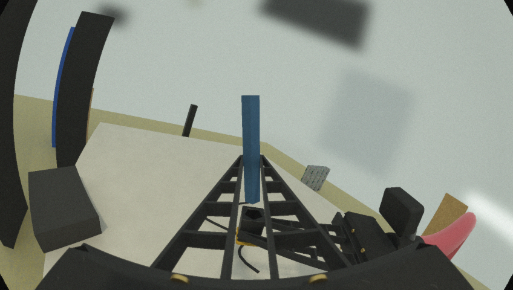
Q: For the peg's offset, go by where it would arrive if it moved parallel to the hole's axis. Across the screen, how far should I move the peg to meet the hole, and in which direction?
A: 3.7 mm to the right

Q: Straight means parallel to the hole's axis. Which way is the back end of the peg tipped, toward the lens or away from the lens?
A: Toward the lens

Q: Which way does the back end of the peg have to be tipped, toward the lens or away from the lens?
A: Away from the lens

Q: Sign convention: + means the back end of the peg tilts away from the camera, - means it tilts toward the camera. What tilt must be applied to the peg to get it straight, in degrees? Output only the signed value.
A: +2.6

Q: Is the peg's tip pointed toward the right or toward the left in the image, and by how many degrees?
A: Toward the right, 11.3°

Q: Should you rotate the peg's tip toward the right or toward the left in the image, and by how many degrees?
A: Toward the left, 11.3°

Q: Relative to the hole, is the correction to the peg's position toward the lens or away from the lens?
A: Toward the lens
